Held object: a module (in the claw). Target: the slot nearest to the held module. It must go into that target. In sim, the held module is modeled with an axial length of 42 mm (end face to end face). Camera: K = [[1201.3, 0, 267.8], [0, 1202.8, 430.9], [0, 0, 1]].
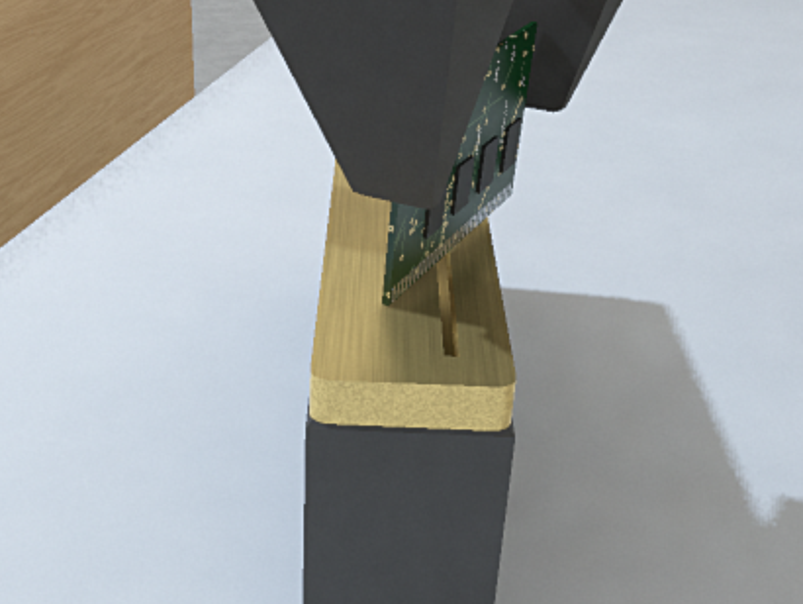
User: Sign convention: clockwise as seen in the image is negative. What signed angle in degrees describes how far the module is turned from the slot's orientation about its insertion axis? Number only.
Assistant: -26
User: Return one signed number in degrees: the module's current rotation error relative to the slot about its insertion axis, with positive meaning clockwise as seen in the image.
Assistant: 26
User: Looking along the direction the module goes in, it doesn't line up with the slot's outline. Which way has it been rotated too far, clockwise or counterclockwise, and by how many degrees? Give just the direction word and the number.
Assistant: clockwise 26
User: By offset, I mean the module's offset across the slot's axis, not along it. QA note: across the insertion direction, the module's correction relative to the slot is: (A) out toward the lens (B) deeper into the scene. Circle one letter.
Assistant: A
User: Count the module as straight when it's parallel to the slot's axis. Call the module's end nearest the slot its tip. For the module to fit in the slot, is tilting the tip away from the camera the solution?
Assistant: No
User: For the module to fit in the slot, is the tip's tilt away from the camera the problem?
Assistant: Yes
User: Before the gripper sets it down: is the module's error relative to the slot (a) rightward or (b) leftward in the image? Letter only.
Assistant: a
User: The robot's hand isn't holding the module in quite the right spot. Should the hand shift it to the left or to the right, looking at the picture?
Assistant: It should shift it to the left.
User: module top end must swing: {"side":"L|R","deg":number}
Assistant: {"side":"L","deg":2}
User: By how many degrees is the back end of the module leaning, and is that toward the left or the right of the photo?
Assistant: 2°, toward the right.
